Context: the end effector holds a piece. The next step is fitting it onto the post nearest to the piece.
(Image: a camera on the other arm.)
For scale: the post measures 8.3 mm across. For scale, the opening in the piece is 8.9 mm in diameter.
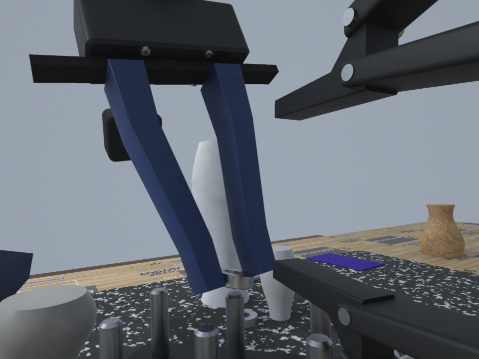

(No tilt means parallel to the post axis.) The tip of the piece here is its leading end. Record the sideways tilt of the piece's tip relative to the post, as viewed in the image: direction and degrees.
Left, 11°
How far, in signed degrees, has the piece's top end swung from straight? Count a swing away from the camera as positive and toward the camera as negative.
+5°
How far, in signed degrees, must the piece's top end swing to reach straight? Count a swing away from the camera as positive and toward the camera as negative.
-5°
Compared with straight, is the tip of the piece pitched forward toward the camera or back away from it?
The tip is pitched forward toward the camera.
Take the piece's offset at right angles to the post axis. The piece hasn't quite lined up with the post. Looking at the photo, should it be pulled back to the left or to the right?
It should be pulled back to the right.
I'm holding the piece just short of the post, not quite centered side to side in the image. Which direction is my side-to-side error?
Leftward.
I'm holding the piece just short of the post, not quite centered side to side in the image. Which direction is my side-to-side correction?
Rightward.
